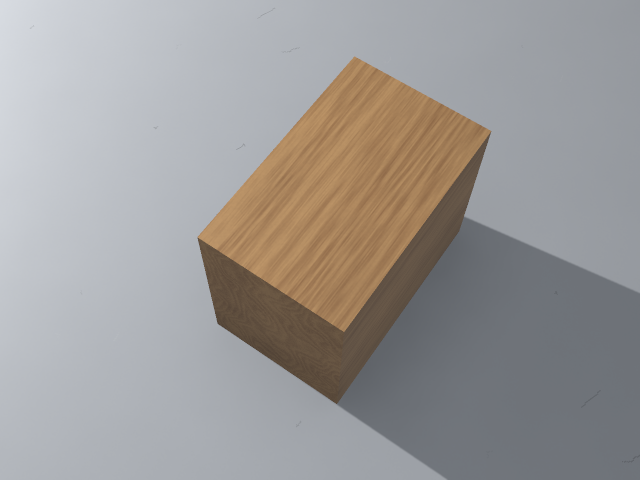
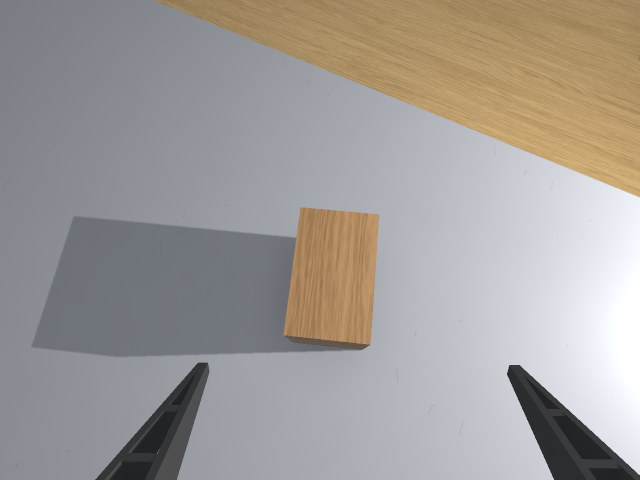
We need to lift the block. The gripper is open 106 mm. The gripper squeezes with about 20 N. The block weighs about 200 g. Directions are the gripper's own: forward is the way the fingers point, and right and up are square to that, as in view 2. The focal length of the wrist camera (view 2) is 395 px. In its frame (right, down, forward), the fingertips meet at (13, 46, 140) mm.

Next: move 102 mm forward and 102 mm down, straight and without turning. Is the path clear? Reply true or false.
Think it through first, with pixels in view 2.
Path of the gripper's tip: (357, 368) to (343, 369)
Height above the table: 177 mm to 34 mm
Nothing is in the way.
Answer: true
